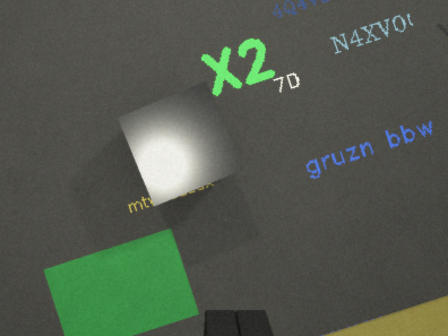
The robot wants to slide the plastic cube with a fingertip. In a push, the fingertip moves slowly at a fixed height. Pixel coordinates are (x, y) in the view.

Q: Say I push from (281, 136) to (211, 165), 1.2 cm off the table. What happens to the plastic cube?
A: It slides, and turns clockwise by about 30° (seen from above).
